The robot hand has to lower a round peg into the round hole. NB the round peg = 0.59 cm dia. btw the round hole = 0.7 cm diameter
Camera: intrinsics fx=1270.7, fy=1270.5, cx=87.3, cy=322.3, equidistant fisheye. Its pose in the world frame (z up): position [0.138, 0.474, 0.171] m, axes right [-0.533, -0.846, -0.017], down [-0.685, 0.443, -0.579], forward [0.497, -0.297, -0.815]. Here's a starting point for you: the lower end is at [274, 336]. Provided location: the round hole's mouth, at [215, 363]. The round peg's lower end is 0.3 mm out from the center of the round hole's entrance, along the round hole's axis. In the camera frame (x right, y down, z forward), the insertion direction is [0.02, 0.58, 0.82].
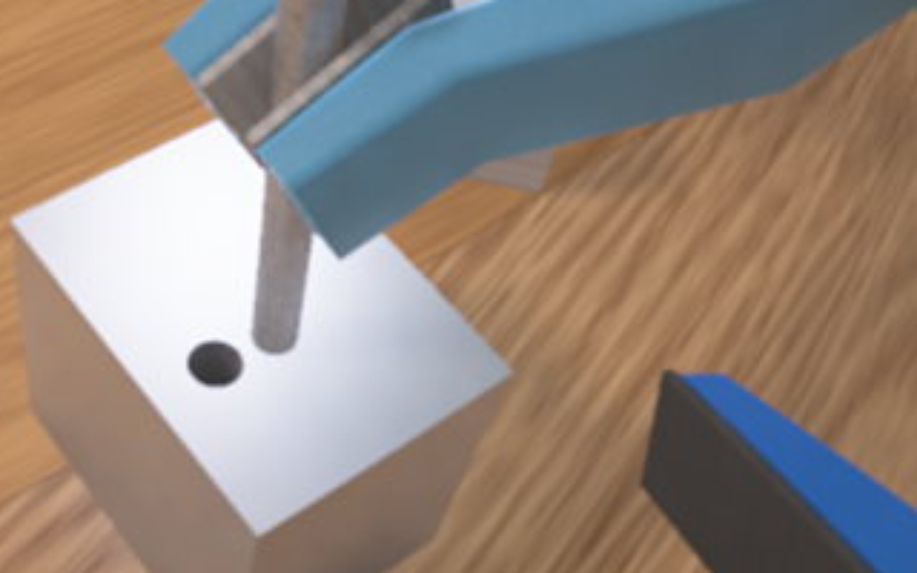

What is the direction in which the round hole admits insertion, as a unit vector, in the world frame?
[0.00, 0.00, -1.00]
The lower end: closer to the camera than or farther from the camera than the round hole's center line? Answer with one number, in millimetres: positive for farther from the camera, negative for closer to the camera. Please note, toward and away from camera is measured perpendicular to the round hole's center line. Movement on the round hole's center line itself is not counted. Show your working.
Lower end at [274, 336], round hole at [215, 363]
Gap along the axis ≈ 0.3 mm
Pushed straight in, it lands at [273, 338]
Its miss has a component of 34.0 px farther from the camera
Scale that way ≈ 6.92 px/mm
Offset = 34.0 / 6.92 = 4.9 mm
So: 4.9
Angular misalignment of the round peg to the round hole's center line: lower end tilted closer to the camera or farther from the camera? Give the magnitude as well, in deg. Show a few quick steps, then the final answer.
If it were straight, the round peg would be seen about 35° from end-on
It's seen about 32° from end-on
Its top leans 35 - 32 = 3° closer to the camera, so its lower end points farther from the camera
So: farther, 3 degrees
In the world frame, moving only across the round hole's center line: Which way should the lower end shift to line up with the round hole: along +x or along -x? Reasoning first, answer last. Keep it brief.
Move right ≈ -6.4 mm, along [-0.69, -0.73, 0.00]
Move farther from the camera ≈ -4.9 mm, along [0.73, -0.69, 0.00]
x: -6.4 × -0.69 + -4.9 × 0.73 = 0.8 mm
So: +x
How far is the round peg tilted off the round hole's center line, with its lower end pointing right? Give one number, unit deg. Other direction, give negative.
2
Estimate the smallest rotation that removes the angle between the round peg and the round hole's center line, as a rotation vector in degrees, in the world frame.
[4, 1, 0]
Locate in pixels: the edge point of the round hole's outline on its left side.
[186, 359]
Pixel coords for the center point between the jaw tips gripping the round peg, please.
[254, 155]
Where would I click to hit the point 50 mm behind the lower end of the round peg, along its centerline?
[308, 38]
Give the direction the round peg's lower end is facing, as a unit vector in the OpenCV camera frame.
[0.06, 0.54, 0.84]
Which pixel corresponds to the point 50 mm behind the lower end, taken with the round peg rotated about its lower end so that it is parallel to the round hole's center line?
[327, 18]
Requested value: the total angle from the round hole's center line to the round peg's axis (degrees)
4 degrees
